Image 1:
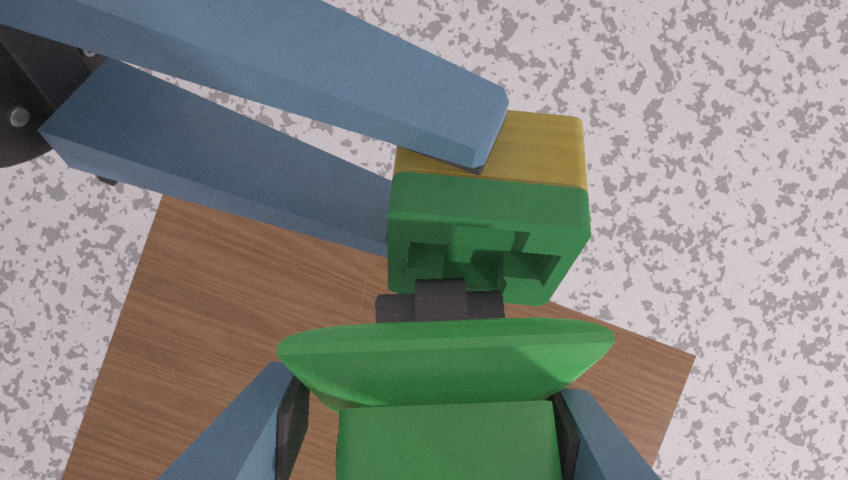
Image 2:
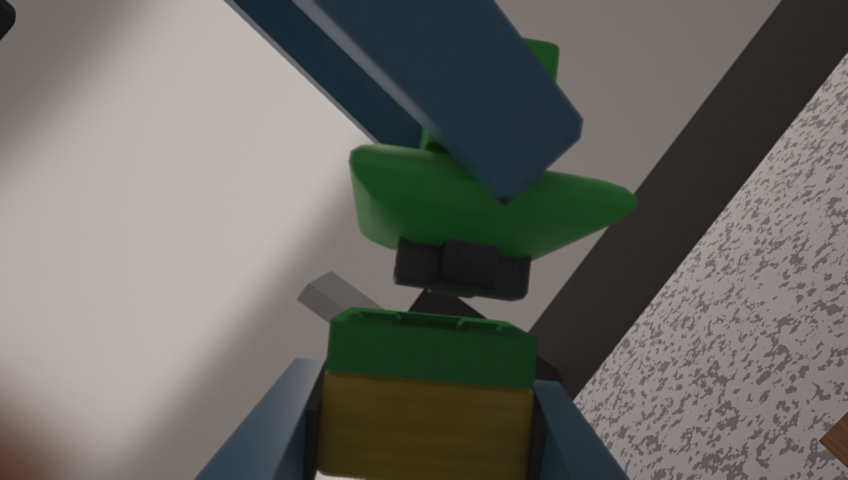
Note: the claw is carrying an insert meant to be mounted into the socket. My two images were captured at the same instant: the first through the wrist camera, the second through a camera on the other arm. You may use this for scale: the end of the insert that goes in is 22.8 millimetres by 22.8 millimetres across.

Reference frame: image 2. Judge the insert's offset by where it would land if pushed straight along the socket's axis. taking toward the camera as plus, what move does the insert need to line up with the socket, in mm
-6 mm
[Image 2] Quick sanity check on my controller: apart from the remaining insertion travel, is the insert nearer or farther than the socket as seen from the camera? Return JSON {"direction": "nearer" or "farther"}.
{"direction": "nearer"}
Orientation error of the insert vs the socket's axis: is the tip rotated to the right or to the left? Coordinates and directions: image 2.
left
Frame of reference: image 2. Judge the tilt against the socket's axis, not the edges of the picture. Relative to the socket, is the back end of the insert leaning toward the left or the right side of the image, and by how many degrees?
Toward the right side, 2 degrees
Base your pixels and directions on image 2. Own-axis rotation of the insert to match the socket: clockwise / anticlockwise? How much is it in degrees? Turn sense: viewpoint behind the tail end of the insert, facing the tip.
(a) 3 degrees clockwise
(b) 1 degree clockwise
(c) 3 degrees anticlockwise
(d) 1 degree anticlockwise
a
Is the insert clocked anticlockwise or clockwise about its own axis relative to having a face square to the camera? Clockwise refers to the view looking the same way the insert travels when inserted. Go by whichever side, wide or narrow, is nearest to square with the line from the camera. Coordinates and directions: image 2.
anticlockwise
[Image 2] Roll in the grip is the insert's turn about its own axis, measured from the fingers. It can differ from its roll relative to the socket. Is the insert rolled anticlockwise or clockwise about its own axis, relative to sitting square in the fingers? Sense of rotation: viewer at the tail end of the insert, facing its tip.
anticlockwise
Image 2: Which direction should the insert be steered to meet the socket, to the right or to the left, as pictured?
It should be steered to the left.
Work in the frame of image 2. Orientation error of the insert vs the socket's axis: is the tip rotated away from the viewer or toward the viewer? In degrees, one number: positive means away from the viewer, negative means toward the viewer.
-7
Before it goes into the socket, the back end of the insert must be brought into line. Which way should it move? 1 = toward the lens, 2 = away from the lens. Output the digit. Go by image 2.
1
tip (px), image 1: (438, 299)
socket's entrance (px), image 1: (477, 265)
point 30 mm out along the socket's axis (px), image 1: (471, 433)
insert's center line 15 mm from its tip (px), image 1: (442, 381)
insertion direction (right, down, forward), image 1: [0.08, -0.88, 0.48]
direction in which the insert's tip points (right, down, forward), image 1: [-0.04, -0.90, 0.43]
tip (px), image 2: (457, 291)
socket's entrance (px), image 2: (431, 320)
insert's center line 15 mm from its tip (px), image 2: (467, 208)
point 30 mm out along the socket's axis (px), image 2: (446, 161)
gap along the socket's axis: 6 mm
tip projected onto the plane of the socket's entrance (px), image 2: (453, 325)
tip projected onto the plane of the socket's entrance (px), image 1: (440, 270)
